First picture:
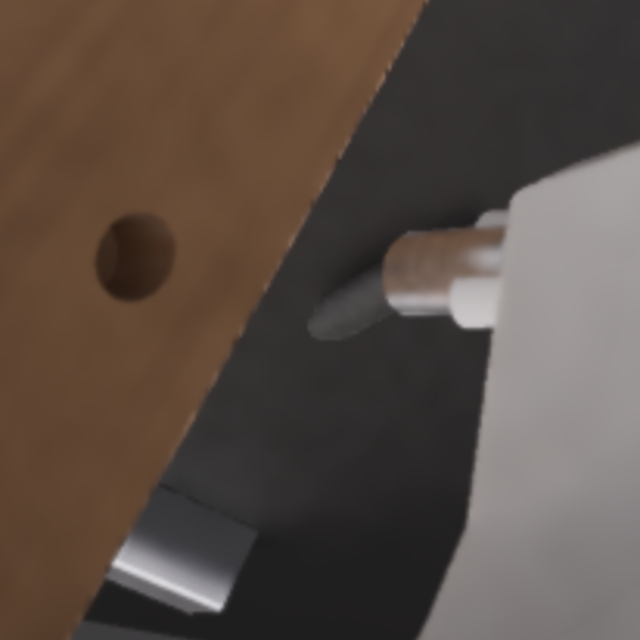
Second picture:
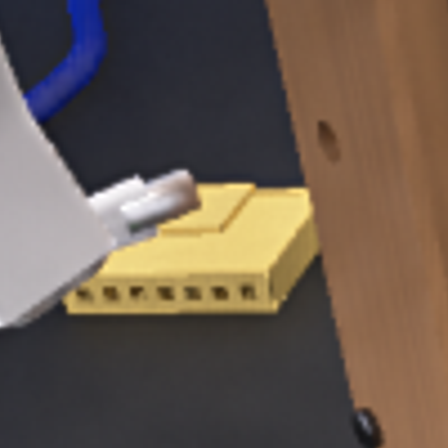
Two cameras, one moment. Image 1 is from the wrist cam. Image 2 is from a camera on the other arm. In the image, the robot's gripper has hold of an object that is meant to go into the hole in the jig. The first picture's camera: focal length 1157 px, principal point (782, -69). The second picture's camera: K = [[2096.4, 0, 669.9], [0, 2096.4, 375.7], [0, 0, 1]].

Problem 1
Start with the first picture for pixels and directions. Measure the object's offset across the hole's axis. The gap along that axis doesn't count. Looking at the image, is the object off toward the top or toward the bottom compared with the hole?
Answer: It's off toward the bottom of the image.

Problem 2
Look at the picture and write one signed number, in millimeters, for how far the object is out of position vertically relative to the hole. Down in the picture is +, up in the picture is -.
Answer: +1.5 mm

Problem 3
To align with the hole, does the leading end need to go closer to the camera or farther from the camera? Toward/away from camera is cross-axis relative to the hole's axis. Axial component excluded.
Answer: Closer
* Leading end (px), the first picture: (409, 273)
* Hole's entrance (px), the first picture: (136, 256)
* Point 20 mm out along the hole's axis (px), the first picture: (407, 244)
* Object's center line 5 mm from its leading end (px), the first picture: (480, 268)
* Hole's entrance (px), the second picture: (329, 142)
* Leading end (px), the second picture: (190, 189)
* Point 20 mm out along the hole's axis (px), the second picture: (152, 205)
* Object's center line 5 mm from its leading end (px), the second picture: (147, 206)
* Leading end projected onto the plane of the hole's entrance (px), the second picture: (303, 149)
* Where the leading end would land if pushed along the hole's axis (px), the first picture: (245, 278)
